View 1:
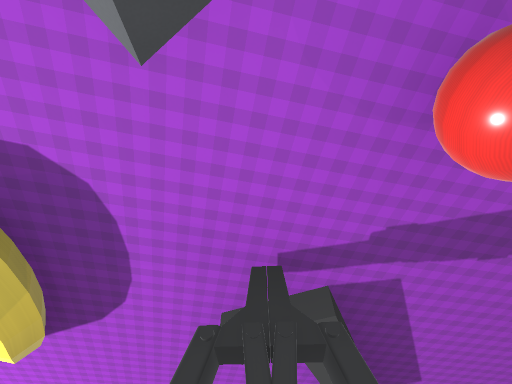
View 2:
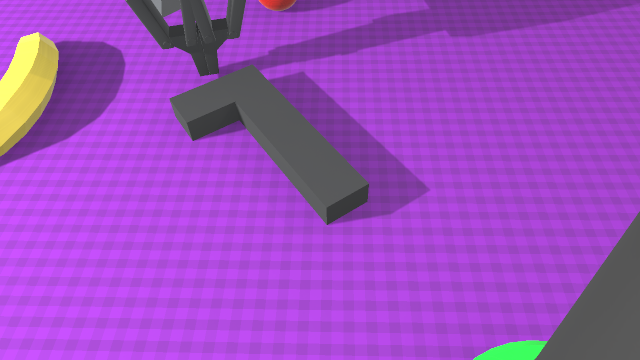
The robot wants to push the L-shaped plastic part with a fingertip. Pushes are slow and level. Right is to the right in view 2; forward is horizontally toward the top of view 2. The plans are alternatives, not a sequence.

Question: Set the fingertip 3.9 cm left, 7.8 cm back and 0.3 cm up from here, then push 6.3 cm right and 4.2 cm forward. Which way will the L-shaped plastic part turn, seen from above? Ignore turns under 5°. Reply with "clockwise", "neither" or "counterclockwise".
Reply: clockwise

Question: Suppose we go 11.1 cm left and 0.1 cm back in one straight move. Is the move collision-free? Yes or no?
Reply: No

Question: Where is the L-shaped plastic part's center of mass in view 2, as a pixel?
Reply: [268, 129]
